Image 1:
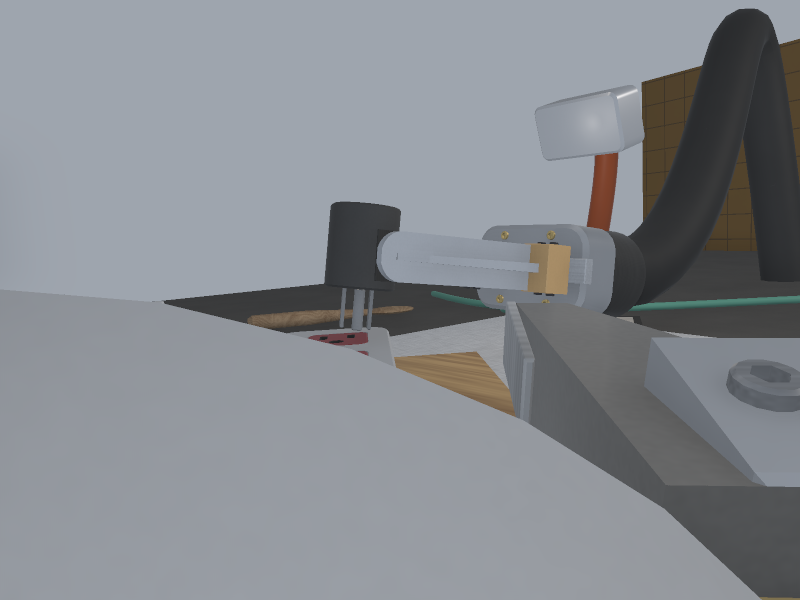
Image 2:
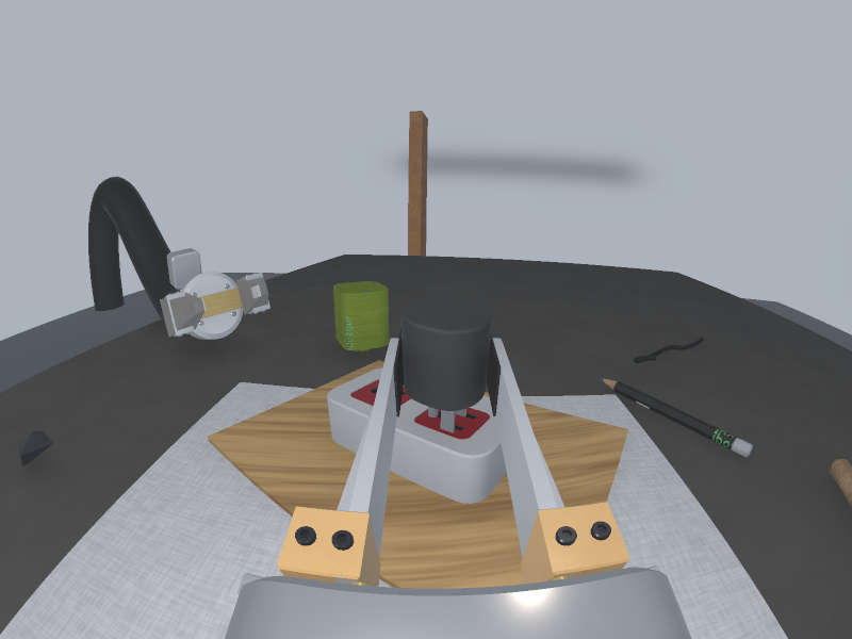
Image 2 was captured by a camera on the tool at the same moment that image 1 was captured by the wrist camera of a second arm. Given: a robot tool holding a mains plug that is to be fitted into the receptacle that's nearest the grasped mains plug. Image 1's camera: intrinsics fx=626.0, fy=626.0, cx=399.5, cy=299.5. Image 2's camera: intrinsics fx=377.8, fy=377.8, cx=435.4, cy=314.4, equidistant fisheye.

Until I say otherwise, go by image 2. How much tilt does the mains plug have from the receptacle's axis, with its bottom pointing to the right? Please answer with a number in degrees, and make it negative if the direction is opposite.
0
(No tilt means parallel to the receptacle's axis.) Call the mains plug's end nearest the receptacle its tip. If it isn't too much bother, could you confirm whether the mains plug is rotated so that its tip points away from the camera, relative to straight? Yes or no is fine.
Yes
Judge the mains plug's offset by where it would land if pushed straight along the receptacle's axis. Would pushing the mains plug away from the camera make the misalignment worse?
No
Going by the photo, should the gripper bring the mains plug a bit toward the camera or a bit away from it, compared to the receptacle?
A bit away from the camera, 7.8 mm.
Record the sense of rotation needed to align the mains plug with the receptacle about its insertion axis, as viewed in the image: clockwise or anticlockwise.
clockwise
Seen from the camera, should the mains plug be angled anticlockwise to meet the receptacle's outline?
No
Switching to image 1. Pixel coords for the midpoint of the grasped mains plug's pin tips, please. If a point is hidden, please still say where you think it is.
(355, 329)
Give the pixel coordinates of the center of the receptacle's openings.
(336, 339)
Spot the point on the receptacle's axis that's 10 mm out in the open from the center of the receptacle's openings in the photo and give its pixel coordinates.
(335, 317)
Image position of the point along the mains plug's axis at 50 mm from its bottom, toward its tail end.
(364, 220)
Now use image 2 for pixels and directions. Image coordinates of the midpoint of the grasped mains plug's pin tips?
(443, 419)
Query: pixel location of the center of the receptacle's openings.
(452, 417)
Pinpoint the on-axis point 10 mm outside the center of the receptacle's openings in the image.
(453, 400)
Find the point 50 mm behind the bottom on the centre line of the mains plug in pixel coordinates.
(446, 324)
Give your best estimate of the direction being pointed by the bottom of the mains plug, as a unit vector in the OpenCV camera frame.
[-0.01, 0.90, 0.43]
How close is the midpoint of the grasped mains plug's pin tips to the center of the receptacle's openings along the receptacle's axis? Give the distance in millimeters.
4.0 mm
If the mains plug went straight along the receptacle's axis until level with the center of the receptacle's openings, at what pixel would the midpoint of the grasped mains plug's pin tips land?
(443, 426)
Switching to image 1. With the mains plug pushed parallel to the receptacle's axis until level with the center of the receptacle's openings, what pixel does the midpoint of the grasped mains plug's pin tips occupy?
(356, 337)
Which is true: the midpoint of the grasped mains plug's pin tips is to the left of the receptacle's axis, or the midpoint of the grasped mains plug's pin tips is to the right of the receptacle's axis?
Right
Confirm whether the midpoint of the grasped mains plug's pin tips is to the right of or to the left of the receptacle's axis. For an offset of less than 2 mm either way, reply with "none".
Right
